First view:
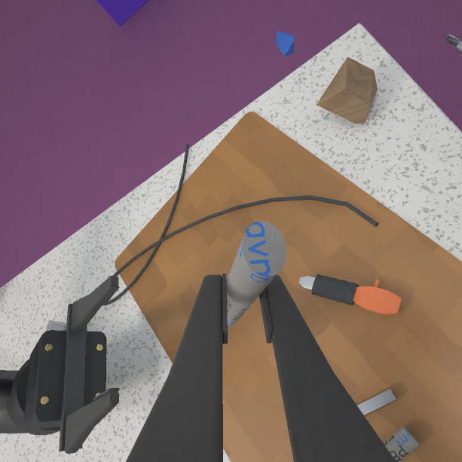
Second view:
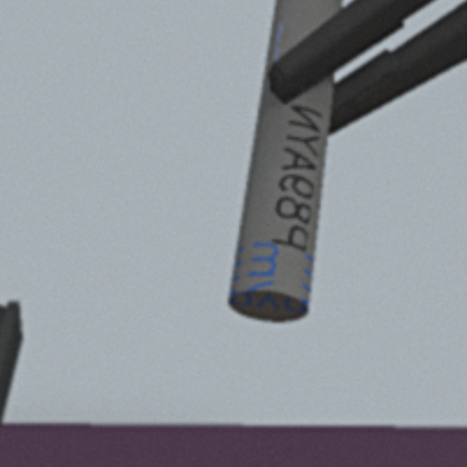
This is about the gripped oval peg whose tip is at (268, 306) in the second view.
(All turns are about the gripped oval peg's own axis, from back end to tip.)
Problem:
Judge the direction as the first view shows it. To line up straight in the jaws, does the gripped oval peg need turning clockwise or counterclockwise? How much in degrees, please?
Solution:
clockwise, 5°
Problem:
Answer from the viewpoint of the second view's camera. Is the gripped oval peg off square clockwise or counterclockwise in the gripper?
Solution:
clockwise
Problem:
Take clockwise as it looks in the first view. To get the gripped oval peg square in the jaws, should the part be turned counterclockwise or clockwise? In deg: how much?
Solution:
clockwise, 5°
